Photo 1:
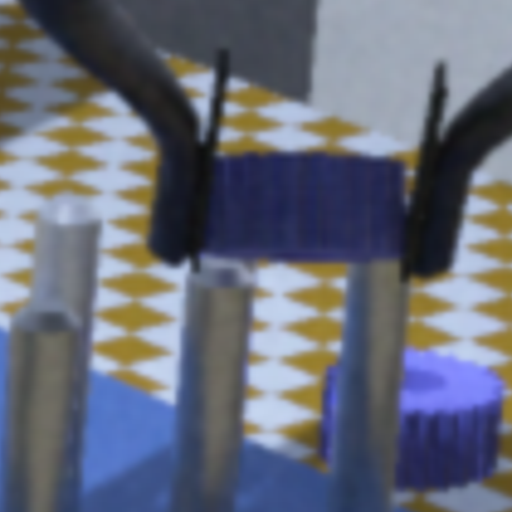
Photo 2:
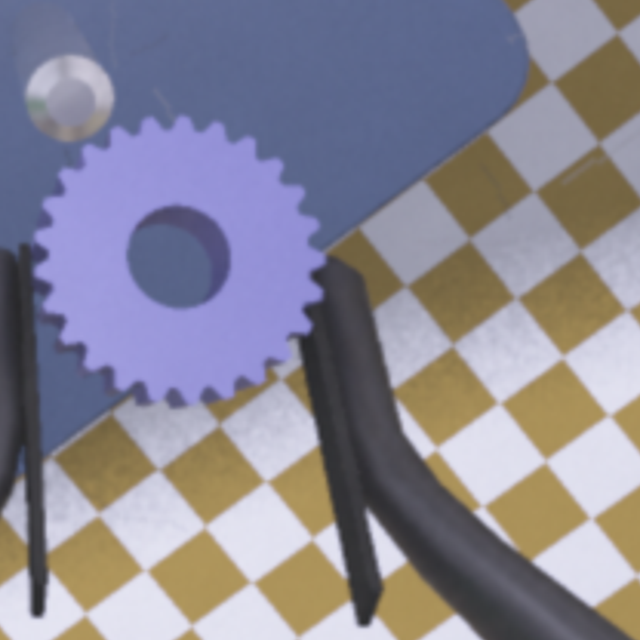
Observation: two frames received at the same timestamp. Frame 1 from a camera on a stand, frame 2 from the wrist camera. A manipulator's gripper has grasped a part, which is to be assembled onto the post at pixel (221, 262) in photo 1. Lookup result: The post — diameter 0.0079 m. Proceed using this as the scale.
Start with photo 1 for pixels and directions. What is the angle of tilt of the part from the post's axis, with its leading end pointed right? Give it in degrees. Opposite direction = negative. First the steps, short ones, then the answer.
Leading end at [302, 255]
10 mm back along its center line: [304, 167]
If it were straight, that would be at [309, 171]
The difference has a component of 4.5 px left
At about 8.85 px/mm, that's 4.5 / 8.85 = 0.5 mm
Its rear end leans asin(0.5 / 10) = 3° that way, so its leading end points right
So: 3

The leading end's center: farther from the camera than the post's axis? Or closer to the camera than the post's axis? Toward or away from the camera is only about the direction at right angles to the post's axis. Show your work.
Leading end at [302, 255], post at [221, 262]
Gap along the axis ≈ 6.0 mm
Pushed straight on, it lands at [297, 306]
Its miss has a component of 38.5 px closer to the camera
Scale that way ≈ 2.93 px/mm
Offset = 38.5 / 2.93 = 13.1 mm
So: closer

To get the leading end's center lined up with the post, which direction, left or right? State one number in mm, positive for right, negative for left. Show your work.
Leading end at [302, 255], post at [221, 262]
Gap along the axis ≈ 6.0 mm
Pushed straight on, it lands at [297, 306]
Its miss has a component of 80.0 px right
Scale that way ≈ 8.75 px/mm
Offset = 80.0 / 8.75 = 9.1 mm
So: -9.1

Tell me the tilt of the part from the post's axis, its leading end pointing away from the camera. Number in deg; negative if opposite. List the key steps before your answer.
If it were straight, the part would be seen about 71° from end-on
It's seen about 94° from end-on
Its rear end leans 94 - 71 = 23° farther from the camera, so its leading end points closer to the camera
So: -23

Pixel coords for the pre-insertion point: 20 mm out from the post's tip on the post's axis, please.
[234, 96]

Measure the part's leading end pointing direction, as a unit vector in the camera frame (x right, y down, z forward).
[-0.01, 0.97, -0.23]

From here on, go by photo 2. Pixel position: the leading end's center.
[162, 272]

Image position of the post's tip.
[71, 102]

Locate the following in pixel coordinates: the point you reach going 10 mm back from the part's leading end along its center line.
[177, 257]

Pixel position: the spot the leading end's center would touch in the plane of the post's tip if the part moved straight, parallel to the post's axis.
[153, 253]

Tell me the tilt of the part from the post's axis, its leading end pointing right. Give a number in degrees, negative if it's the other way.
1

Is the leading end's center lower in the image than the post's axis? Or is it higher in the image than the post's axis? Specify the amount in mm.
lower, 14.0 mm

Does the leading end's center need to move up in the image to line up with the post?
yes
